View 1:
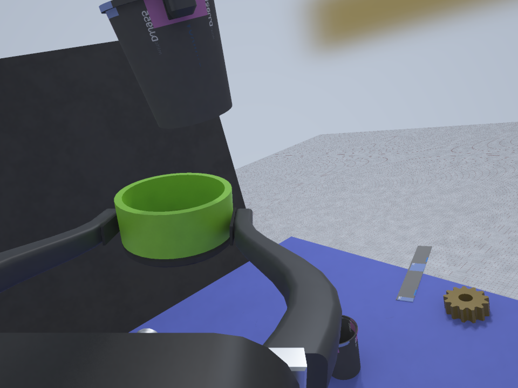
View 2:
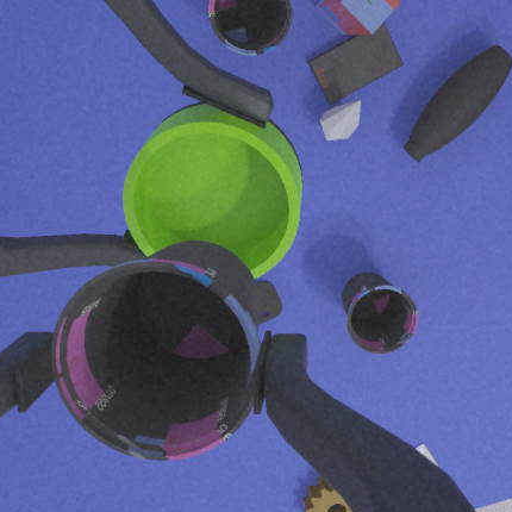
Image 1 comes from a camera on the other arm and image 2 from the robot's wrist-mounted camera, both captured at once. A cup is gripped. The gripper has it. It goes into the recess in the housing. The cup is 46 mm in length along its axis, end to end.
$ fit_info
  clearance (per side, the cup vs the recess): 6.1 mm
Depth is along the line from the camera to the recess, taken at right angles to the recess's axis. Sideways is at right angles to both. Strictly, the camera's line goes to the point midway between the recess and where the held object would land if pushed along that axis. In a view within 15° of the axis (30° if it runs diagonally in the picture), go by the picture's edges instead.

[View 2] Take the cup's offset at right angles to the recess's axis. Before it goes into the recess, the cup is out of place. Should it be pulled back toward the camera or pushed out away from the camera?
Pulled back
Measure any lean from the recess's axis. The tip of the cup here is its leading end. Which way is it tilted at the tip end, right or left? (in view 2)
right
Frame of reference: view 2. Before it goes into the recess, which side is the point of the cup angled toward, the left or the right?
It's angled toward the right.
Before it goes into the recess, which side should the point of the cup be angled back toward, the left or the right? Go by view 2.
It should be angled back toward the left.
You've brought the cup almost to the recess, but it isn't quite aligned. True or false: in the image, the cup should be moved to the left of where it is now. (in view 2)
True
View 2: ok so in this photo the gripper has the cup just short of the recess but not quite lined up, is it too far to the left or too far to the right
too far to the right
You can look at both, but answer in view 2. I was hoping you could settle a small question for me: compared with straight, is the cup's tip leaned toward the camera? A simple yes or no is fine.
No
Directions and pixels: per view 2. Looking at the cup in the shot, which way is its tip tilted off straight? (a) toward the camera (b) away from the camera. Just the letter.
b
